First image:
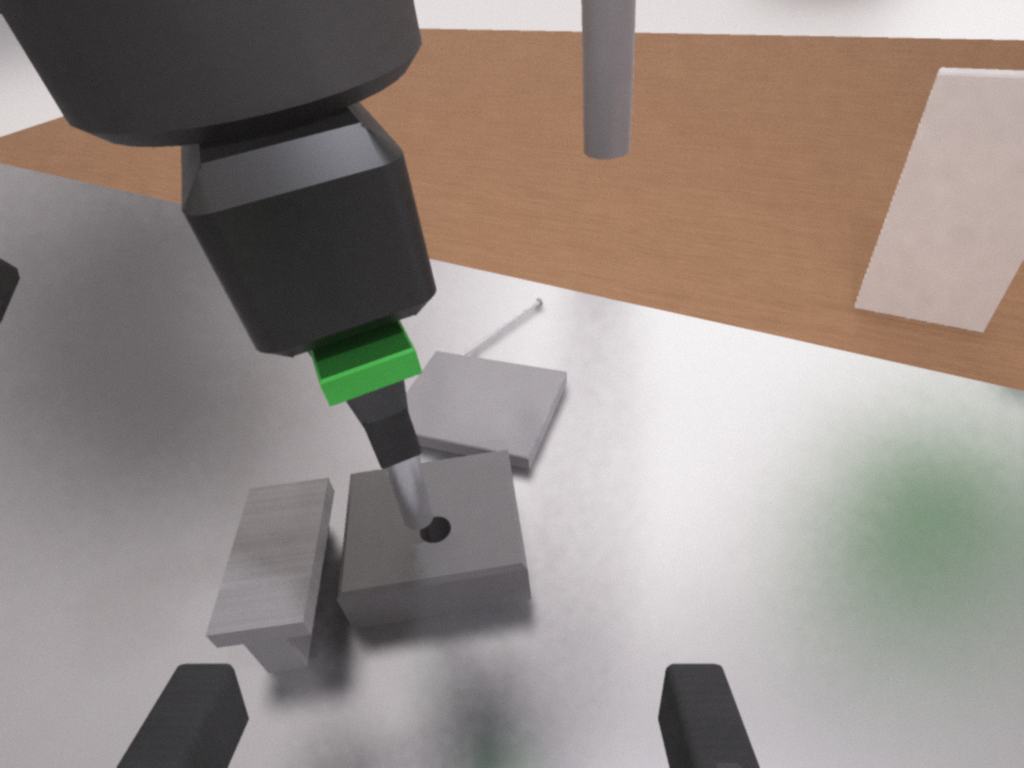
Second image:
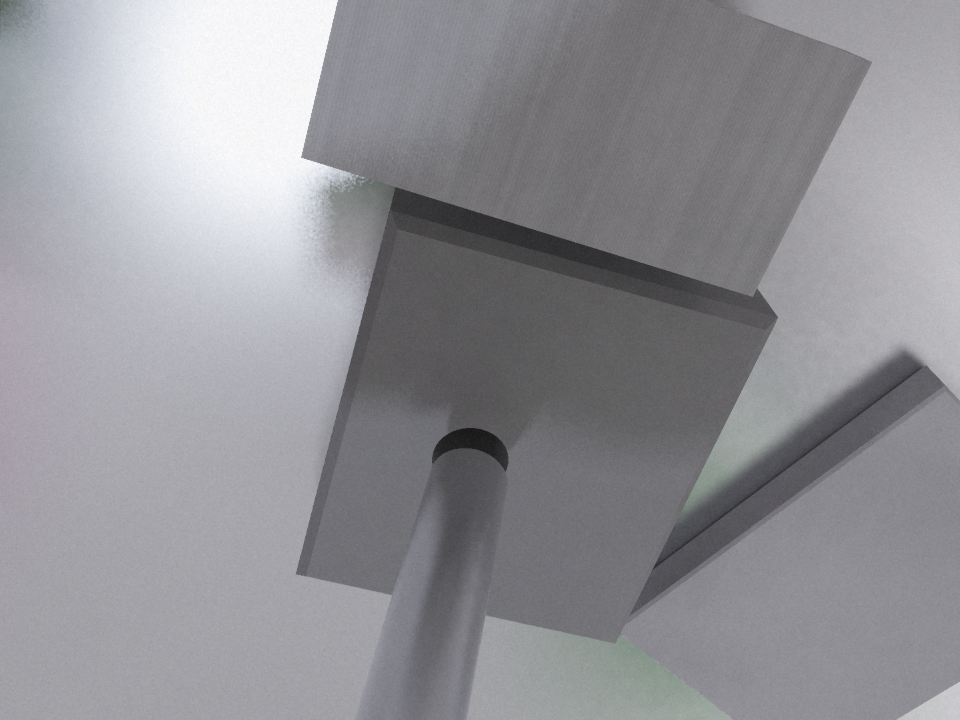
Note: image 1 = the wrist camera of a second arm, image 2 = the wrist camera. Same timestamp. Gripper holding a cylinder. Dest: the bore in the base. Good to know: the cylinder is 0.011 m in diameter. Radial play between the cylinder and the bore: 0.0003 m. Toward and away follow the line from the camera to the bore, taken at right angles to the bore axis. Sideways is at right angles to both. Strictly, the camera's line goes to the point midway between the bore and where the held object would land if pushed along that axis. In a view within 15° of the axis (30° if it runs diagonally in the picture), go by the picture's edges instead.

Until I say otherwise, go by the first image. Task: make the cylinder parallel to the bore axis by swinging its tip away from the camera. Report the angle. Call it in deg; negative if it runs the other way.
-8
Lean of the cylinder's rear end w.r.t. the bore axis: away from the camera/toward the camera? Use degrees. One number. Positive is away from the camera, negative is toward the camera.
-8
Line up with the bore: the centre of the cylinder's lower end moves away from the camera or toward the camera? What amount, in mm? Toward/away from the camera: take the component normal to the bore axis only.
away, 0.5 mm
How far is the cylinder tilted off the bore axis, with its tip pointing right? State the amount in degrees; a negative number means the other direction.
-1
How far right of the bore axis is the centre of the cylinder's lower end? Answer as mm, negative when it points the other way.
-4.3
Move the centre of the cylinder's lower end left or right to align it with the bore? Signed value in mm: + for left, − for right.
-4.3
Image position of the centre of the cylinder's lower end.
(418, 515)
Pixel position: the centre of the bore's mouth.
(435, 529)
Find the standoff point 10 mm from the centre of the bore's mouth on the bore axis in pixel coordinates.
(430, 513)
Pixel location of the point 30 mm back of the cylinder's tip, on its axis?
(404, 468)
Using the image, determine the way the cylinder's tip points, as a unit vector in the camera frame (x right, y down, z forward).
[0.02, 0.65, 0.76]
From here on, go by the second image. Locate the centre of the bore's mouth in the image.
(470, 460)
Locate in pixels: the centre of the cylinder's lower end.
(468, 481)
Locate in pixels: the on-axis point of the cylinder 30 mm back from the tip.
(429, 643)
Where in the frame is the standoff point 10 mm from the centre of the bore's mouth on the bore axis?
(470, 500)
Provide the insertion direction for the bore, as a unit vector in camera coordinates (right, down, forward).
[0.00, -0.47, 0.88]
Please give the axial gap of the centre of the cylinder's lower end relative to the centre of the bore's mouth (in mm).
11.4 mm
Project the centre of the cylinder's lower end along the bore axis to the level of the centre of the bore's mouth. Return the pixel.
(468, 436)
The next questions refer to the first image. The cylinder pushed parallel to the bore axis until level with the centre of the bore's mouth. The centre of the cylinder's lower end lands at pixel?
(424, 534)
